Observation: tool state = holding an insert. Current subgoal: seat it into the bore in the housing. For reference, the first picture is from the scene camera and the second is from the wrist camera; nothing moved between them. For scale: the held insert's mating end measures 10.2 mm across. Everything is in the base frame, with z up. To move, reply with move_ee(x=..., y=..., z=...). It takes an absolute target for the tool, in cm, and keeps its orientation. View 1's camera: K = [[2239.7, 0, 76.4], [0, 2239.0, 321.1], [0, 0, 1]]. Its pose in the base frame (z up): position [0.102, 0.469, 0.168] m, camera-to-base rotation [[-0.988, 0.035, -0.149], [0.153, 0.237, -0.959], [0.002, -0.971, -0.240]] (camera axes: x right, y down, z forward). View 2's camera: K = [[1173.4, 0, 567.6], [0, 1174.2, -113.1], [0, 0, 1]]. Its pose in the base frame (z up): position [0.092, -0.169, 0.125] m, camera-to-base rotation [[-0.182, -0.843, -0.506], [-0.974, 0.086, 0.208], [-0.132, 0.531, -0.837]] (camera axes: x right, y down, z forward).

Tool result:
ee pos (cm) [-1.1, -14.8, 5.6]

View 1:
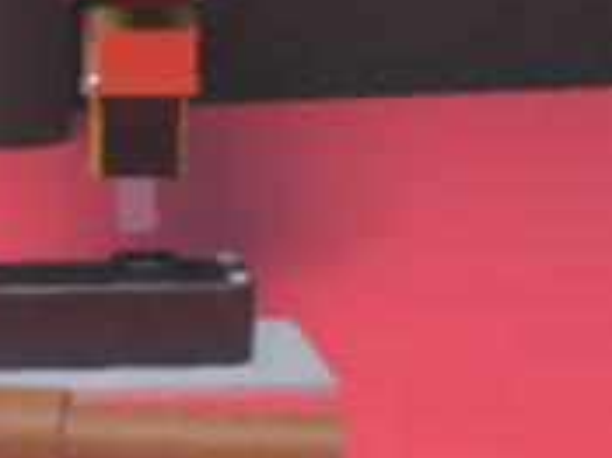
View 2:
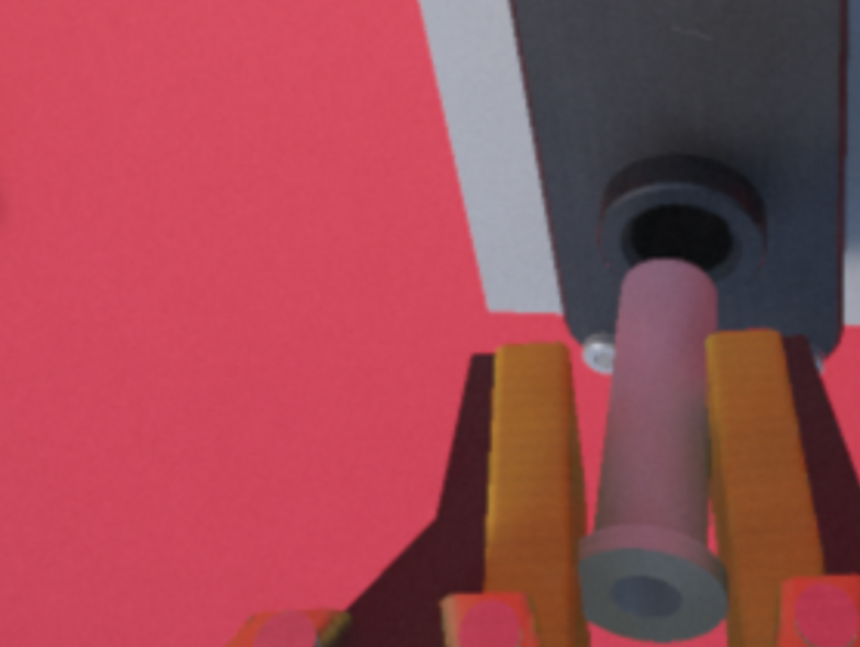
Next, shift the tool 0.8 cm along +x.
move_ee(x=-0.3, y=-14.8, z=5.6)
